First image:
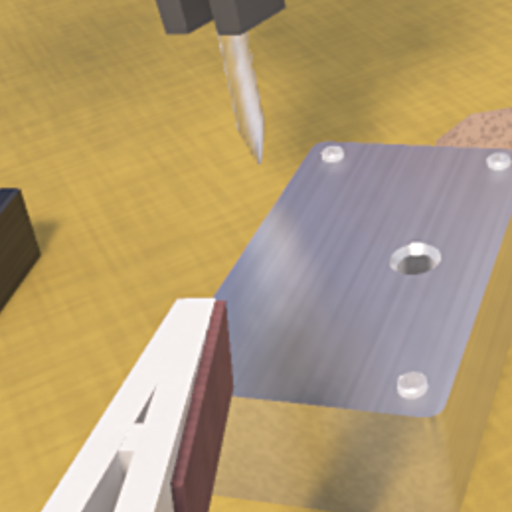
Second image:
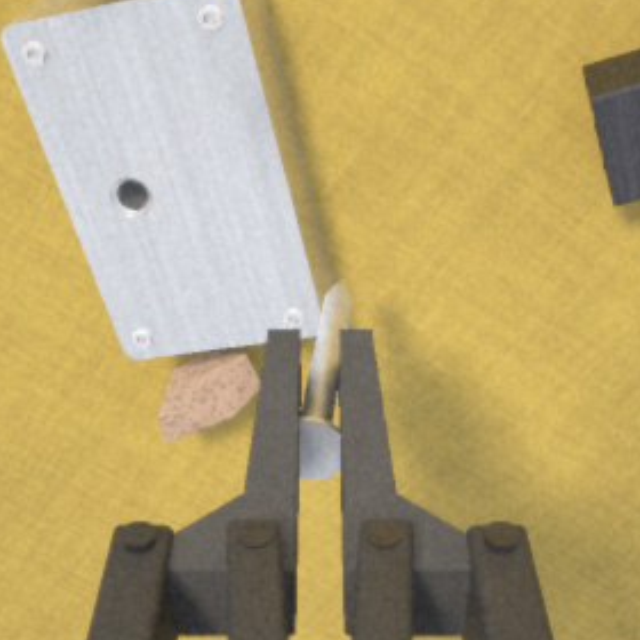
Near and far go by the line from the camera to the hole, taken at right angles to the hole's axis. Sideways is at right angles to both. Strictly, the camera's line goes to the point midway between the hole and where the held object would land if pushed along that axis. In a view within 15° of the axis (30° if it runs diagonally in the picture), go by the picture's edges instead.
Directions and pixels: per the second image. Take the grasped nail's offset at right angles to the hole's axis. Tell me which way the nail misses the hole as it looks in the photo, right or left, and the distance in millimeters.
Right, 43.6 millimeters

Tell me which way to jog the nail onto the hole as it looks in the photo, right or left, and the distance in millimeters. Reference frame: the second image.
Left, 43.6 millimeters

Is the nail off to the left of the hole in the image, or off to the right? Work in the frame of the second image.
It's off to the right.
